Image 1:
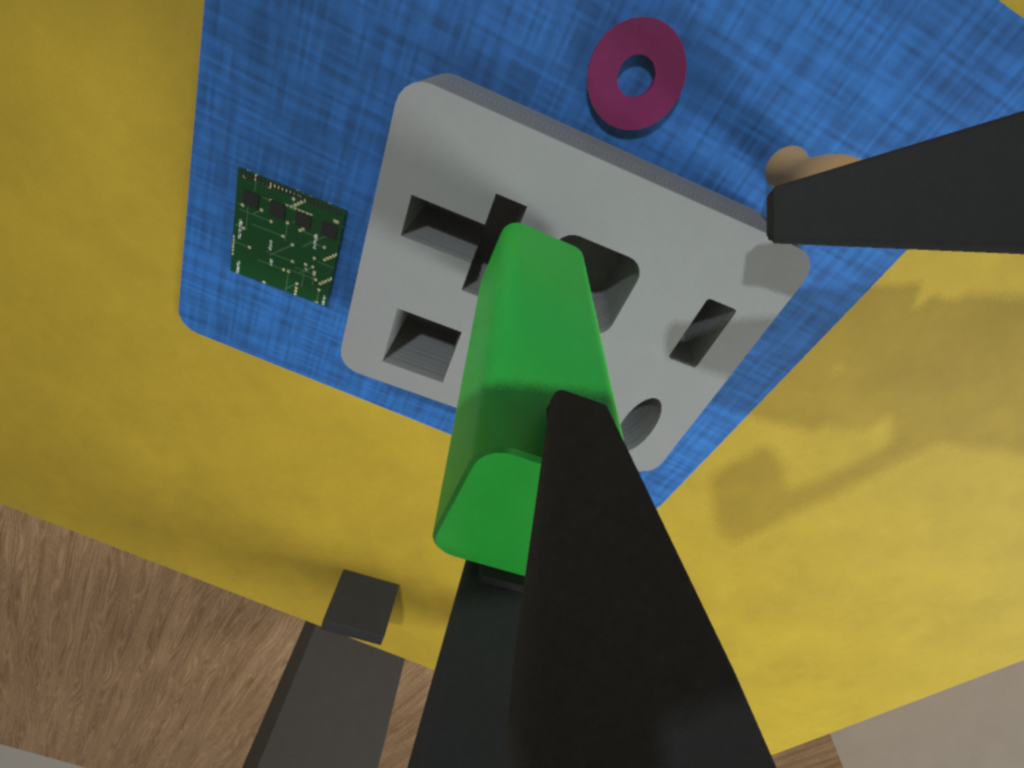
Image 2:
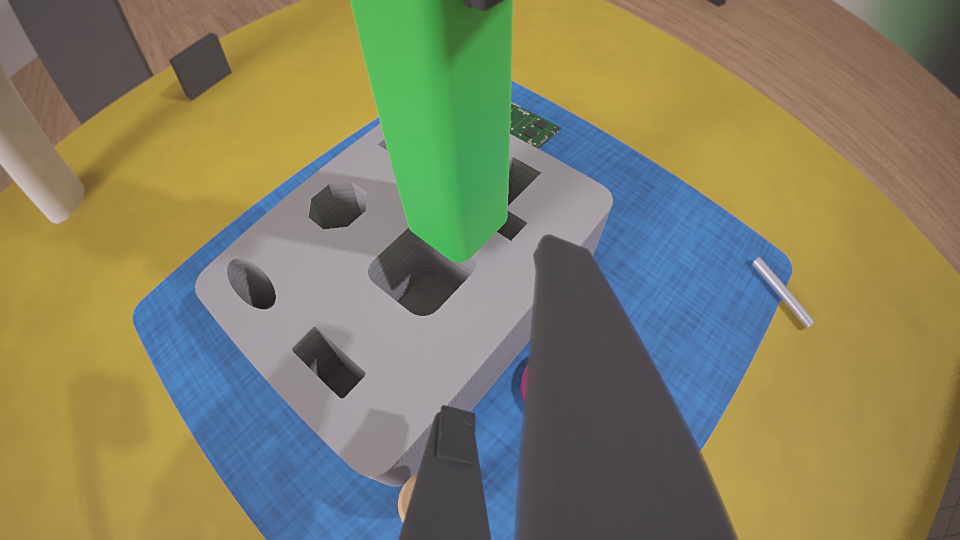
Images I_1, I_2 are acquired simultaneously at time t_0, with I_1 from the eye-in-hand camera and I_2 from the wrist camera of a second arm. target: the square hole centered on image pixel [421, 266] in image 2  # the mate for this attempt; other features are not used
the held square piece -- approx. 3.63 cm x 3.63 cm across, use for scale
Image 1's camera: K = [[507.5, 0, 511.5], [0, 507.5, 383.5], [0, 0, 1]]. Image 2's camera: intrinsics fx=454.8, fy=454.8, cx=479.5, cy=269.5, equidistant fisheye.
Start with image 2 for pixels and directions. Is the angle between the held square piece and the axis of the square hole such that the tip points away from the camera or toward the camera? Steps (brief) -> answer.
If it were straight, the held square piece would be seen about 38° from end-on
It's seen about 36° from end-on
Its back end leans 38 - 36 = 2° toward the camera, so its tip points away from the camera
Answer: Away

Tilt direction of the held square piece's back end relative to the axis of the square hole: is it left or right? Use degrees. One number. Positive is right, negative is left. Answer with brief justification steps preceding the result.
Tip at (457, 220)
50 mm back along its center line: (448, 143)
If it were straight, that would be at (453, 139)
The difference has a component of 5.5 px left
At about 2.68 px/mm, that's 5.5 / 2.68 = 2.1 mm
Its back end leans asin(2.1 / 50) = 2° that way, so its tip points right
Answer: -2

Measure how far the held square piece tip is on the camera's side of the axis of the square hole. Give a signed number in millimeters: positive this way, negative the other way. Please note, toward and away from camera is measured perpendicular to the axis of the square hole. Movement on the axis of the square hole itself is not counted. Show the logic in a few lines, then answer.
Image 2: tip at (457, 220), square hole at (421, 266)
Image 1: tip at (530, 273), square hole at (584, 287)
Let g be the gap along the axis, d the offset away from image 2's camera, and s the offset to the right in image 2
s ≈ 18.8 mm
In image 2 it looks 17.7 mm out along the axis: 0.54 g + 0.84 d - 0.07 s = 17.7
In image 1 it looks -21.7 mm across the axis (right is positive): -0.96 d - 0.28 s = -21.7
Solving: g = 8.6 mm, d = 17.1 mm
Answer: -17.1

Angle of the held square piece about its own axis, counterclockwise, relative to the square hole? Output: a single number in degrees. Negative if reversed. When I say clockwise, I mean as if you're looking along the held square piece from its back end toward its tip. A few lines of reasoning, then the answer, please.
Across its tip, its midline runs from (431, 245) to (482, 197)
Matched to the square hole, that would run from (432, 245) to (481, 197)
So it's rolled about 2° clockwise
Answer: -2
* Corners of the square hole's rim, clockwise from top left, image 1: (561, 228), (647, 264), (604, 339), (525, 308)
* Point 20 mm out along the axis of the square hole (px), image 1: (586, 307)
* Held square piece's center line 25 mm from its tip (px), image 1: (530, 299)
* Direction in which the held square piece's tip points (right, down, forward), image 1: [0.03, -0.58, 0.81]
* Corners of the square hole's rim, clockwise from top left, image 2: (360, 272), (419, 217), (484, 261), (424, 323)
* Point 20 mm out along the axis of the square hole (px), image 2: (416, 241)
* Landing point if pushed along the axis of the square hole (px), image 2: (458, 231)
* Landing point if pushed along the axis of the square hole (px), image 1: (531, 265)
